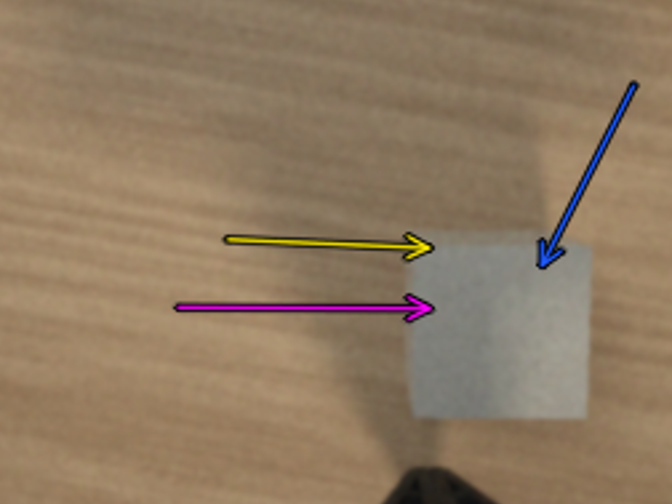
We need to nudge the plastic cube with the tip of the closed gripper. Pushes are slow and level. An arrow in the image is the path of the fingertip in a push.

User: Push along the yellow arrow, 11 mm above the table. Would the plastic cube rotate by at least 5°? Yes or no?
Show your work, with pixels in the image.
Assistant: The push goes from (227, 239) to (428, 247).
In the image, it goes mostly right.
The center of mass is at (488, 316).
The push's line passes above the center of mass.
Pushing right, above the center of mass, turns it clockwise.
Answer: Yes
